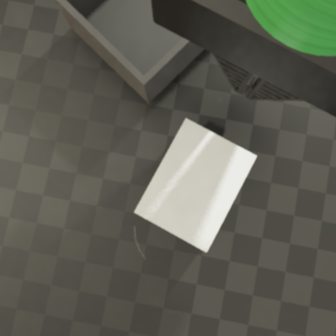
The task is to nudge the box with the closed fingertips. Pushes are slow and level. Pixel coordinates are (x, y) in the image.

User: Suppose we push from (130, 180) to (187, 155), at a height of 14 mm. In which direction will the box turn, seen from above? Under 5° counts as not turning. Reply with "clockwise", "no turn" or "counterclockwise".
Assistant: clockwise
